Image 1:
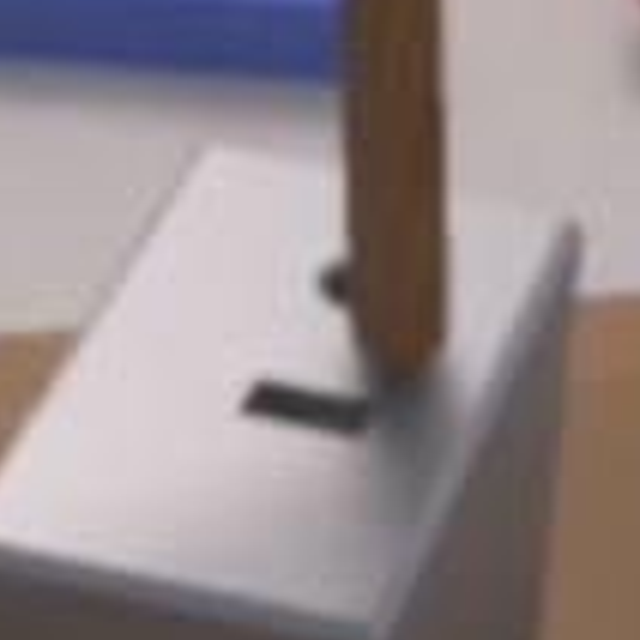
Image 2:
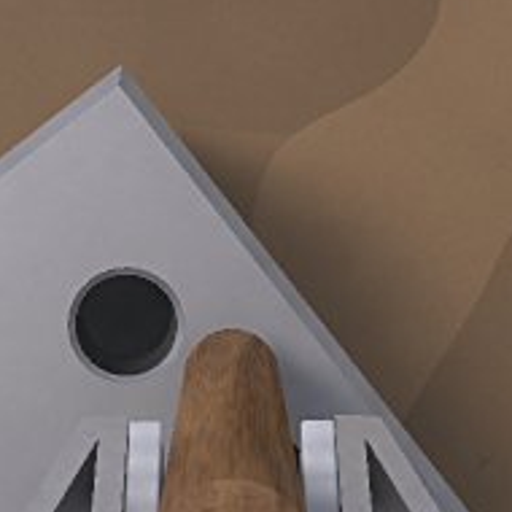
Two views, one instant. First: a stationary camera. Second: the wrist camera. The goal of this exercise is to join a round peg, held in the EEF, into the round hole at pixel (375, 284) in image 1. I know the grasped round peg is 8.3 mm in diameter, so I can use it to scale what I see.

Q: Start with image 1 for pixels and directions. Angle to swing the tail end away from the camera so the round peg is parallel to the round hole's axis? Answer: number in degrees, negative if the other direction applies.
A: 0
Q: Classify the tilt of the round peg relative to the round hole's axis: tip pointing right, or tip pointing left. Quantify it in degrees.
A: right, 5°
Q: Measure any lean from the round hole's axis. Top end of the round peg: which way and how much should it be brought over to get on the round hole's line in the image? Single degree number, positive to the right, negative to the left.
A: 5°
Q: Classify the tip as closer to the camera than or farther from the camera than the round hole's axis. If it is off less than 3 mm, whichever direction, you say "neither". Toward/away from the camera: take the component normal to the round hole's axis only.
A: closer
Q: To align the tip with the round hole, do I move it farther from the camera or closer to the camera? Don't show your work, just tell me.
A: farther
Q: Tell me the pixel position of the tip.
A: (400, 345)
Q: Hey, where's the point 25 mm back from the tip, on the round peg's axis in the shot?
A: (392, 78)
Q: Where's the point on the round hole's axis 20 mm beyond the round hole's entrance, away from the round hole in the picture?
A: (391, 75)
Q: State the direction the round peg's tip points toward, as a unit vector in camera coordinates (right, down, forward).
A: [0.02, 0.85, 0.52]
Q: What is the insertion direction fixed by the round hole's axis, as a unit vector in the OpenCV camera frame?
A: [-0.08, 0.85, 0.52]
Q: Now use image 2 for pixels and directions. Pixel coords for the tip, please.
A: (231, 374)
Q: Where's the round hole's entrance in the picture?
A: (126, 325)
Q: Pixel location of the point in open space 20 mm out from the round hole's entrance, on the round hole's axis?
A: (125, 337)
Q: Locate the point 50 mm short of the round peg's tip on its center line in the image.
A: (232, 499)
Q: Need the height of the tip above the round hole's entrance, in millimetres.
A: 0.4 mm
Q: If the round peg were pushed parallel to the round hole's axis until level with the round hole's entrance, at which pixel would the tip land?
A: (231, 373)
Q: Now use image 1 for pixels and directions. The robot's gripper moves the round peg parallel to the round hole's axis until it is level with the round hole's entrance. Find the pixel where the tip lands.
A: (399, 349)
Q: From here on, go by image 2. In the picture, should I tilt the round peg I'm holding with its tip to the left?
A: Yes
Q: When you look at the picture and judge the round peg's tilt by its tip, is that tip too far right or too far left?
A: The tip is too far right.
